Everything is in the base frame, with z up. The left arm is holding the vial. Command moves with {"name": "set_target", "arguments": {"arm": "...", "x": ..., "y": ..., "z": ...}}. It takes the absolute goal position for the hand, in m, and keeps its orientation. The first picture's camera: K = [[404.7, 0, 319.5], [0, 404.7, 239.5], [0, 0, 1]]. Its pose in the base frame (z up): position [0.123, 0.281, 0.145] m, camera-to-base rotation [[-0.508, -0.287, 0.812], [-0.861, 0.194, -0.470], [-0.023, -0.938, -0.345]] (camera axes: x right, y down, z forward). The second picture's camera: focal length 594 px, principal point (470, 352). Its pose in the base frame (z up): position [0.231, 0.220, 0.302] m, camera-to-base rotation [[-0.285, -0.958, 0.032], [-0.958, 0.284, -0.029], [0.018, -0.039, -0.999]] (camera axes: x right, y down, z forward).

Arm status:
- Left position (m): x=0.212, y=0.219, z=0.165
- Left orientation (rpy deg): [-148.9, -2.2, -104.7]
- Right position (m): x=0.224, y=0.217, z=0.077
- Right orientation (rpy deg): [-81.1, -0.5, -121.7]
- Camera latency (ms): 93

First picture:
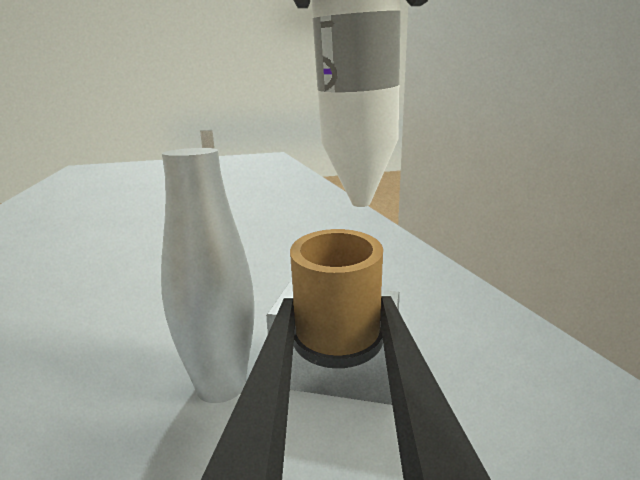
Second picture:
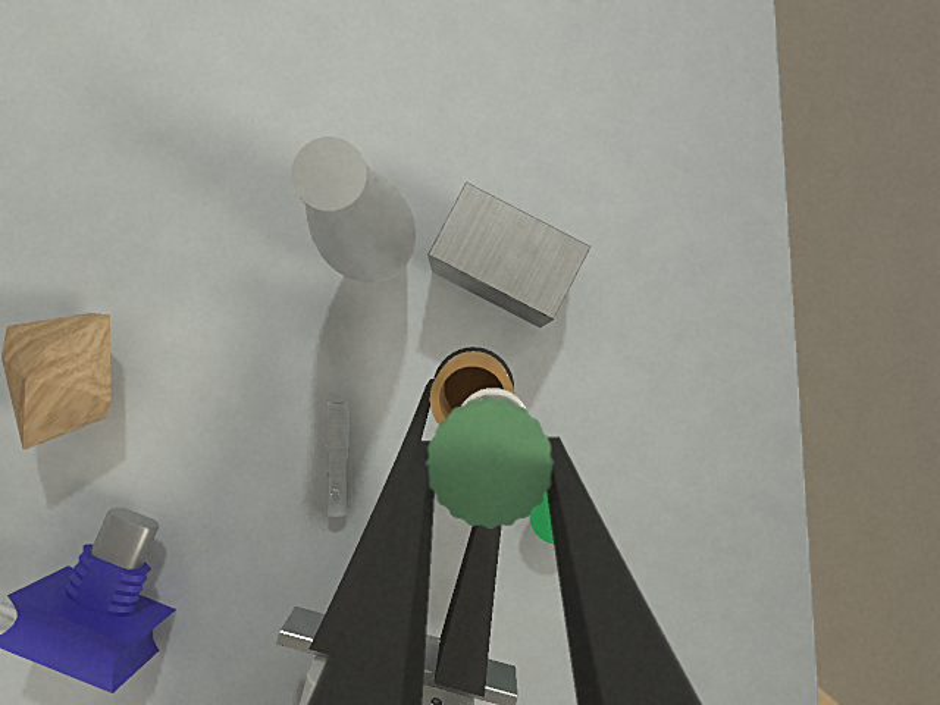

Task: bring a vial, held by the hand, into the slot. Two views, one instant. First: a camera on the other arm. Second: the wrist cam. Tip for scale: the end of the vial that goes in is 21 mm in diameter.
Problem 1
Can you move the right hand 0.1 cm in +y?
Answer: {"name": "set_target", "arguments": {"arm": "right", "x": 0.224, "y": 0.218, "z": 0.077}}

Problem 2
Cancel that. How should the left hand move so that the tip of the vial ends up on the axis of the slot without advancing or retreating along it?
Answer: {"name": "set_target", "arguments": {"arm": "left", "x": 0.216, "y": 0.225, "z": 0.165}}
